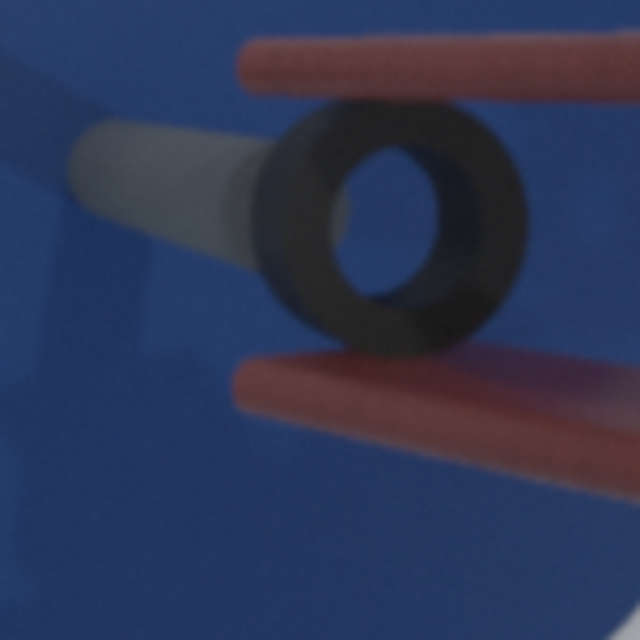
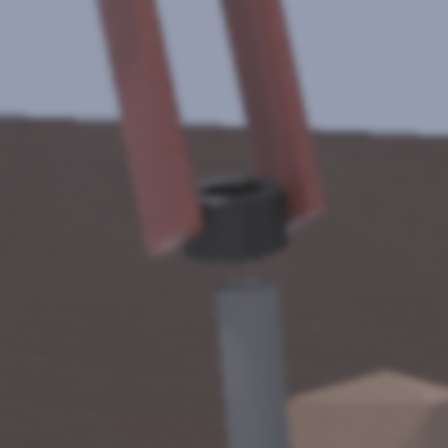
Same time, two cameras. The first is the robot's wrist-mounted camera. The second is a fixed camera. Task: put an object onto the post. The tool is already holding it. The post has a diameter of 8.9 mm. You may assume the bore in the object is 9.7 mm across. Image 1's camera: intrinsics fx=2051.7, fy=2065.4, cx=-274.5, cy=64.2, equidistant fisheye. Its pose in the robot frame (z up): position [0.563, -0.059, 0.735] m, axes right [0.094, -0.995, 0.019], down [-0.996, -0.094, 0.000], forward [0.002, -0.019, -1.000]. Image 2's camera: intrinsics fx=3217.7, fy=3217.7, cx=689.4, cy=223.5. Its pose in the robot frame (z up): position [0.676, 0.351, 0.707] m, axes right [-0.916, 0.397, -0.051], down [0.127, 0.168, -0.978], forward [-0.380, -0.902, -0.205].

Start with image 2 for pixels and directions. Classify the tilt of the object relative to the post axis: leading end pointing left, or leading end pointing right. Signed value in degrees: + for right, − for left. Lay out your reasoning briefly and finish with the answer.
Leading end at [235, 249]
10 mm back along its center line: [230, 183]
If it were straight, that would be at [230, 182]
The difference has a component of 0.0 px right
At about 6.89 px/mm, that's 0.0 / 6.89 = 0.0 mm
Its back end leans asin(0.0 / 10) = 0° that way
Answer: 0
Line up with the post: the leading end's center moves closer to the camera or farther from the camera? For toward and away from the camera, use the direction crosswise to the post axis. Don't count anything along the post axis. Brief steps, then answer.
Image 2: leading end at [235, 249], post at [246, 285]
Image 1: leading end at [366, 218], post at [285, 210]
Let g be the gap along the axis, d the offset away from image 2's camera, and s the offset to the right in image 2
s ≈ -1.1 mm
In image 2 it looks 5.4 mm out along the axis: 0.98 g + 0.21 d = 5.4
In image 1 it looks 5.2 mm out along the axis: 0.3 g + 0.95 d - 0.11 s = 5.2
Solving: g = 4.7 mm, d = 3.9 mm
Answer: Closer
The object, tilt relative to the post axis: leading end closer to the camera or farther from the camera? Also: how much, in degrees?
Farther, 3°
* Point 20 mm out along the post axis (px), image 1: [386, 235]
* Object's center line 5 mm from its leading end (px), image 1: [389, 223]
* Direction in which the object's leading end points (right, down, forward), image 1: [0.03, 0.02, 1.00]
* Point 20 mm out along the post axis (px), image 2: [235, 150]
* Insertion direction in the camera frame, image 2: [0.05, 0.98, 0.20]
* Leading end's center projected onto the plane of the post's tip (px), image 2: [238, 280]
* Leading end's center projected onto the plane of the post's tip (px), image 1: [343, 213]
